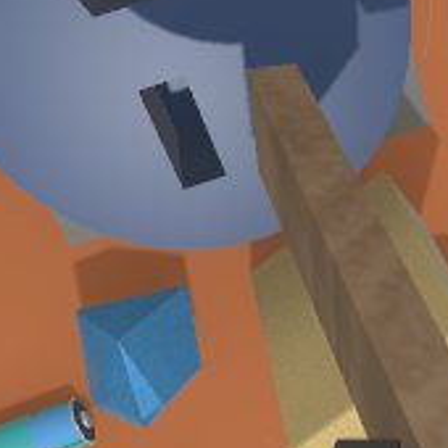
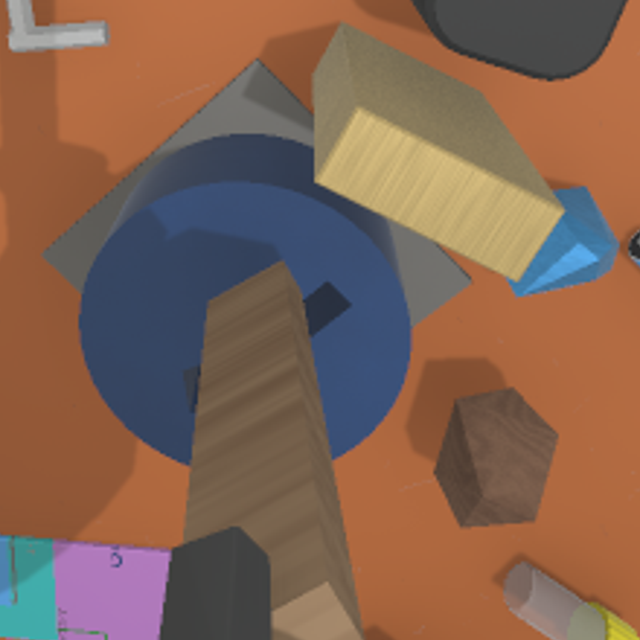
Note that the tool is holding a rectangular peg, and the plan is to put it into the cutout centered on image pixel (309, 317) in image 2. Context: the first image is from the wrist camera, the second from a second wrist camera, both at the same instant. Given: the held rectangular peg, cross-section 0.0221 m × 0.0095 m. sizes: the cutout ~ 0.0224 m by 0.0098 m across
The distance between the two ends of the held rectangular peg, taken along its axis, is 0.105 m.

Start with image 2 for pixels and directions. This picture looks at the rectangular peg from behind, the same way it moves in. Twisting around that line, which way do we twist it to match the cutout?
Counterclockwise.
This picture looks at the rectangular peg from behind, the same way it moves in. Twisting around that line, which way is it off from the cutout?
Clockwise.
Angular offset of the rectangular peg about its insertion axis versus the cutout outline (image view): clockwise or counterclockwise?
clockwise
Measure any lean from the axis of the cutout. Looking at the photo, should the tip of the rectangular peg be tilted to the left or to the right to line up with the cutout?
To the right.
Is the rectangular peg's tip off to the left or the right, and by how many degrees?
The left, 5°
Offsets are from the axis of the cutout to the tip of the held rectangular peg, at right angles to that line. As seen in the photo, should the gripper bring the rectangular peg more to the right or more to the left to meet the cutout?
It should bring it more to the right.
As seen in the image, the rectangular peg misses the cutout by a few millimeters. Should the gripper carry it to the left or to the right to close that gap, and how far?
To the right, 14.9 mm
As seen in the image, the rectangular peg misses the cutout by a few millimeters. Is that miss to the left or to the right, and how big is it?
To the left, 14.9 mm
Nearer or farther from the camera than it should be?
nearer
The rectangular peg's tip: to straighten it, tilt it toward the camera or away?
Toward, by 9°.
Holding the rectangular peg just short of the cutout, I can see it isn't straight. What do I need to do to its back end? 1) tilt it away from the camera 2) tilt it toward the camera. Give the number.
1
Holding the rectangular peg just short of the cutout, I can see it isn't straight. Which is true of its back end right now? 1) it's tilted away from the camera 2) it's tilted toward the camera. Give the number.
2
